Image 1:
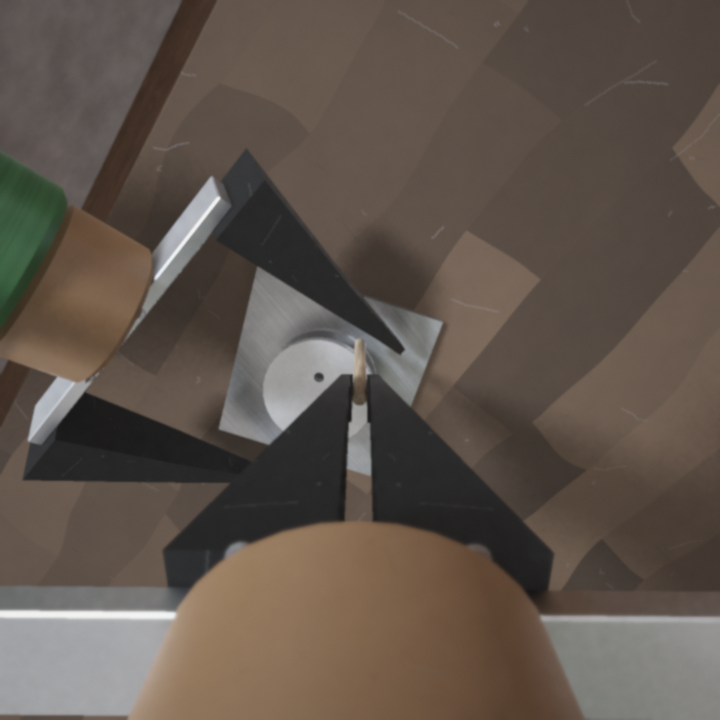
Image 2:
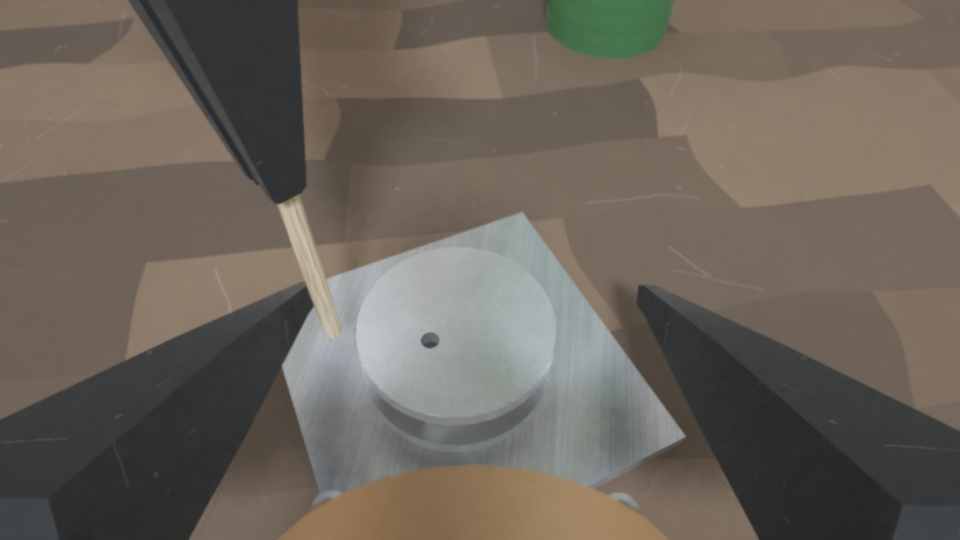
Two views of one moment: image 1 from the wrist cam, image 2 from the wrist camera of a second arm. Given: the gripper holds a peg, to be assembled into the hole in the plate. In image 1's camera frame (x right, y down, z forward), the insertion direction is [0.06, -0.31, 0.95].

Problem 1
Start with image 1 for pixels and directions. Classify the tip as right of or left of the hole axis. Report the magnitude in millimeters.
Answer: right, 15.4 mm
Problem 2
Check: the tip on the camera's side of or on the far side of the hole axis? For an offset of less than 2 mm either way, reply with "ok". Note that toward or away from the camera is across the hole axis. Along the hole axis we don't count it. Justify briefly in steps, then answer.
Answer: Image 1: tip at [360, 343], hole at [319, 377]
Image 2: tip at [333, 330], hole at [430, 340]
Let g be the gap along the axis, d the offset away from image 1's camera, and s the offset to the right in image 1
s ≈ 15.4 mm
In image 1 it looks -25.2 mm out along the axis: 0.38 g + 0.92 d - 0.07 s = -25.2
In image 2 it looks 6.1 mm out along the axis: 0.53 g + 0.25 d + 0.81 s = 6.1
Solving: g = 0.4 mm, d = -26.4 mm
Answer: camera's side
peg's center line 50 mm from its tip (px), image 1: [359, 377]
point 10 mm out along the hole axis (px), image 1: [316, 384]
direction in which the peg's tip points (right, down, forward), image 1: [0.00, -0.33, 0.94]
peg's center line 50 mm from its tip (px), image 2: [292, 210]
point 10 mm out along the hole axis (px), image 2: [428, 322]
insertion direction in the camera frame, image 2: [-0.01, 0.63, 0.78]
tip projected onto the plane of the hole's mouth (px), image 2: [333, 331]
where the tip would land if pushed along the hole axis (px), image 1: [360, 343]
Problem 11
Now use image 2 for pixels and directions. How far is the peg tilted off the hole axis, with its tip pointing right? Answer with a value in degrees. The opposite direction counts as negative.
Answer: +1
